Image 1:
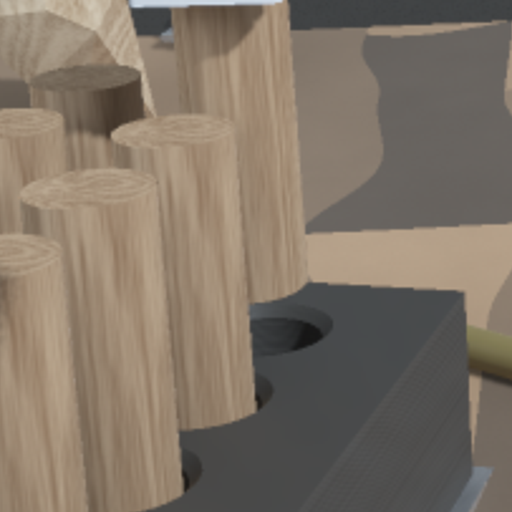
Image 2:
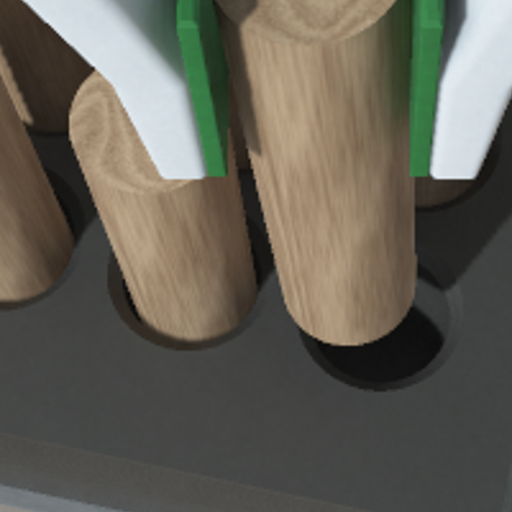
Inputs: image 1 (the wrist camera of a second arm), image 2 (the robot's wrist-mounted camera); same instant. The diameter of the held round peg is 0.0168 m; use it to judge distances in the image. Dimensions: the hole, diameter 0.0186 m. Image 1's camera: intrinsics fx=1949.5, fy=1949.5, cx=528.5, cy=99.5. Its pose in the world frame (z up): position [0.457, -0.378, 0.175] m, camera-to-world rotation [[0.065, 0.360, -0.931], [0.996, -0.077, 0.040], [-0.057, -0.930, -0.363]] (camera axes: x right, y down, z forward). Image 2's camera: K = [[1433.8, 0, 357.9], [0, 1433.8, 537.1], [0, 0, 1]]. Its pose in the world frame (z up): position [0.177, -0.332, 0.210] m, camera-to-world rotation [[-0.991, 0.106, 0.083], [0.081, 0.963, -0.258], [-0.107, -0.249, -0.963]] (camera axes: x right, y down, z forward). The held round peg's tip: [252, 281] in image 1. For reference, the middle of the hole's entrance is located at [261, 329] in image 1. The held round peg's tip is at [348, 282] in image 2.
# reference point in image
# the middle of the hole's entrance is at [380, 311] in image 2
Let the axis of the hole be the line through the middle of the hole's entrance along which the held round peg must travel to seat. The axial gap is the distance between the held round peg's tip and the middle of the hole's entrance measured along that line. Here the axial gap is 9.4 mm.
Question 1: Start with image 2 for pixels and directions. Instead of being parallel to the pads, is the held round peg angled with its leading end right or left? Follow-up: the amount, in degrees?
right, 2.5 degrees

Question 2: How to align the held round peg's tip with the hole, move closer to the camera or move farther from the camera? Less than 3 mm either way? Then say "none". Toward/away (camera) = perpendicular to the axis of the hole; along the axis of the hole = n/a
none

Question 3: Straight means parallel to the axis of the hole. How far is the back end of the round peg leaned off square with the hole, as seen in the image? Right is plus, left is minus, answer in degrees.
-2.5°

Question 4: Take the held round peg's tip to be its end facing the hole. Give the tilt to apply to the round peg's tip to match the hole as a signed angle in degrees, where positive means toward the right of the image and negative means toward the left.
-2.5°
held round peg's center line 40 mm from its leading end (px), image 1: [231, 26]
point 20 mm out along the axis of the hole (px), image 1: [252, 206]
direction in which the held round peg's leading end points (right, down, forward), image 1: [0.03, 0.95, 0.30]
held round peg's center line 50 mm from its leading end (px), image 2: [321, 63]
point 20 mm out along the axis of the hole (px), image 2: [382, 247]
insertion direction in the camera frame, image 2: [0.00, 0.23, 0.97]
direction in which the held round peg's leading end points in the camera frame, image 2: [0.04, 0.23, 0.97]
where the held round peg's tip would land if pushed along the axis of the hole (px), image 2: [349, 311]
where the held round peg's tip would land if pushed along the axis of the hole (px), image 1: [256, 339]
